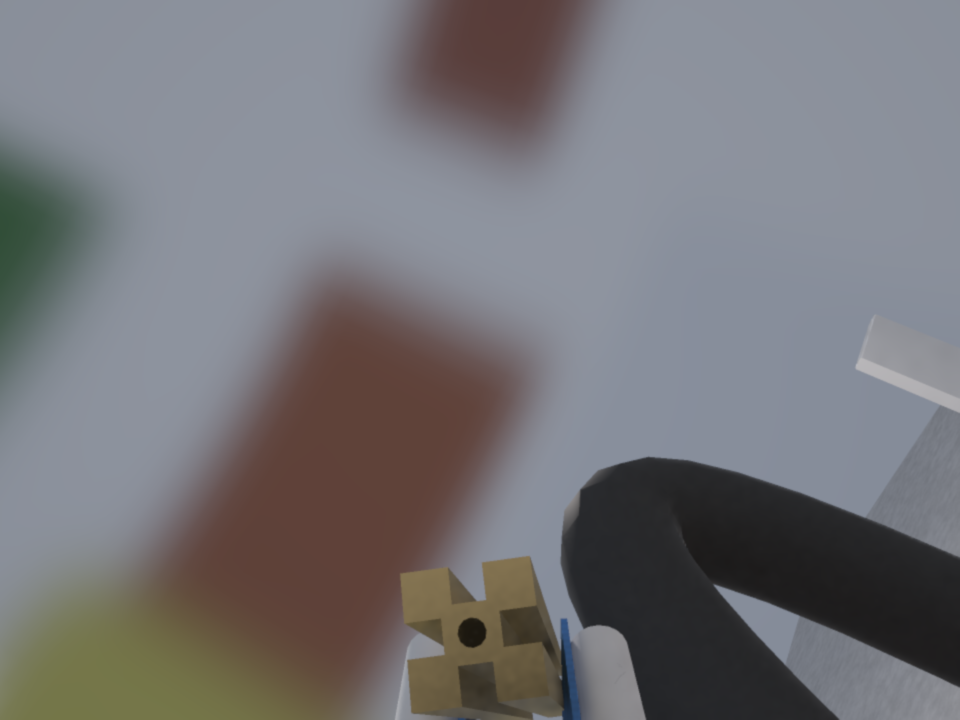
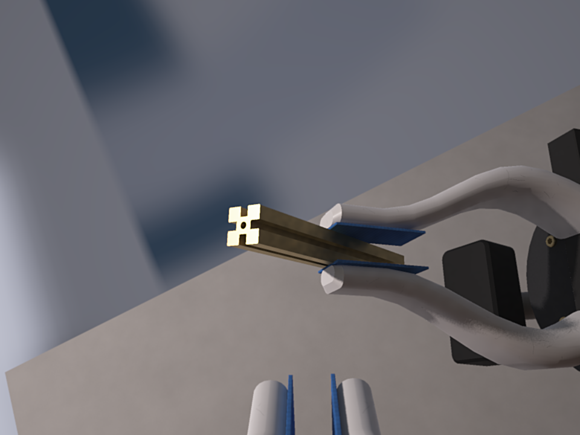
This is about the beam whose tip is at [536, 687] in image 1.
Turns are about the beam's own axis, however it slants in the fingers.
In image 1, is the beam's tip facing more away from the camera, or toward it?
away

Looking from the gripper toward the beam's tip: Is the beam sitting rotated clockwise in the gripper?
no

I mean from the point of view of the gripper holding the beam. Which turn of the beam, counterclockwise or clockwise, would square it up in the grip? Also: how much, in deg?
6° clockwise

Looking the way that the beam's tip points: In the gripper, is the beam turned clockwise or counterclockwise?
counterclockwise

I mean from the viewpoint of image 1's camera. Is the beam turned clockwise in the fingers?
no
